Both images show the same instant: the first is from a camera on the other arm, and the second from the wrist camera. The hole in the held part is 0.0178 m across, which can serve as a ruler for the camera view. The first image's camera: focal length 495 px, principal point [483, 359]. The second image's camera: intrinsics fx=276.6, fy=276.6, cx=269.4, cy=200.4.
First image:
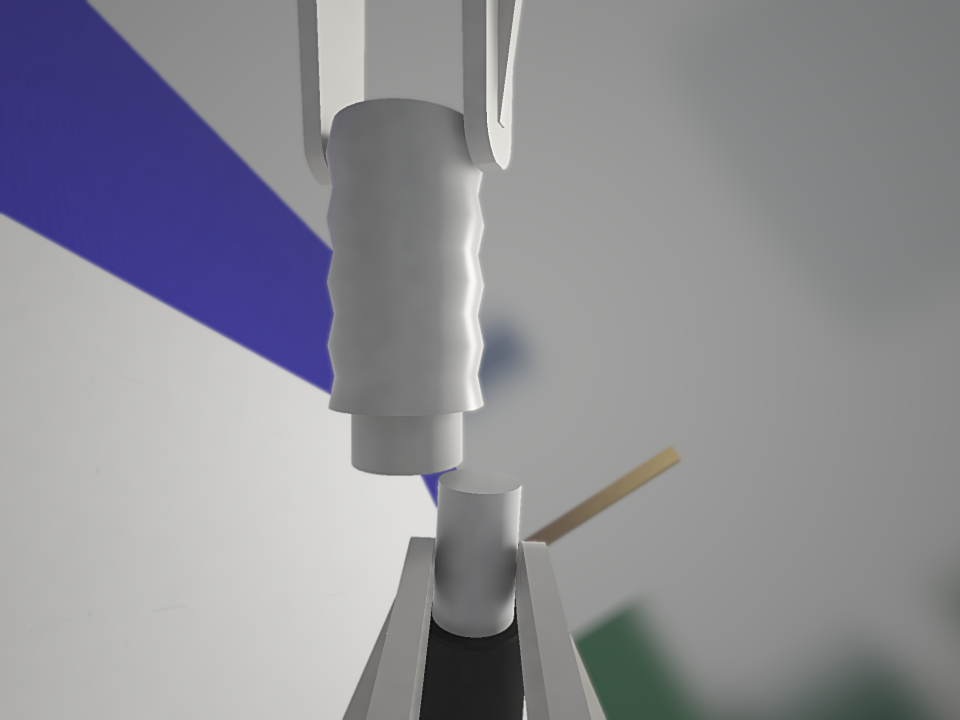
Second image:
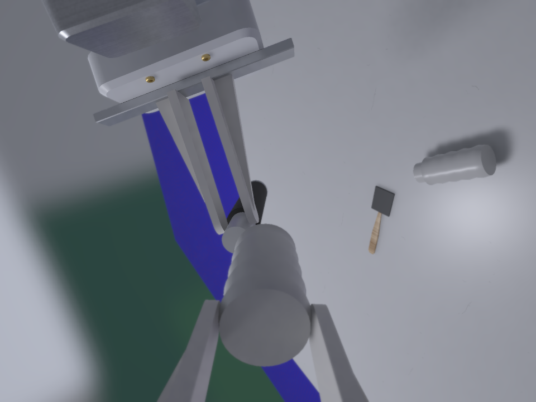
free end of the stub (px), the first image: [480, 480]
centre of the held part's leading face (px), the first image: [407, 461]
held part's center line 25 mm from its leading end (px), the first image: [407, 346]
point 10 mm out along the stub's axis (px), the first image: [482, 432]
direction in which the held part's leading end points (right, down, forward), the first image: [0.00, 1.00, 0.04]
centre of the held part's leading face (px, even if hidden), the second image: [265, 243]
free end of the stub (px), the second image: [236, 240]
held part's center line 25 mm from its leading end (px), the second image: [265, 264]
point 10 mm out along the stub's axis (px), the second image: [233, 247]
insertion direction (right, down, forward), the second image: [0.04, -0.25, 0.97]
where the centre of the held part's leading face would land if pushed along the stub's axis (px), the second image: [265, 242]
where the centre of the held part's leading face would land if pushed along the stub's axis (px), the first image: [407, 468]

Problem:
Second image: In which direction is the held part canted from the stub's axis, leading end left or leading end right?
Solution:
left

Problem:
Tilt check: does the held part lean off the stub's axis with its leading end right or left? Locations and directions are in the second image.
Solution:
left

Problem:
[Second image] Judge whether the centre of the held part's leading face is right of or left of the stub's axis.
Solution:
right
